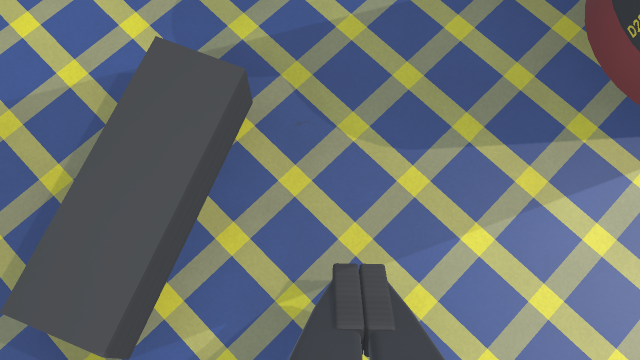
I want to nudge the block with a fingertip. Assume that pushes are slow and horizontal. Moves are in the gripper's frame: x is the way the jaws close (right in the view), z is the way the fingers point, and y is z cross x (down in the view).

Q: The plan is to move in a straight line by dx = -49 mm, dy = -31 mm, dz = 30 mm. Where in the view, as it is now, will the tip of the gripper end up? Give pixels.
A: (163, 101)

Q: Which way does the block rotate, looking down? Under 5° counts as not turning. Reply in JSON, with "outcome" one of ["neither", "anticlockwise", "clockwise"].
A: {"outcome": "anticlockwise"}
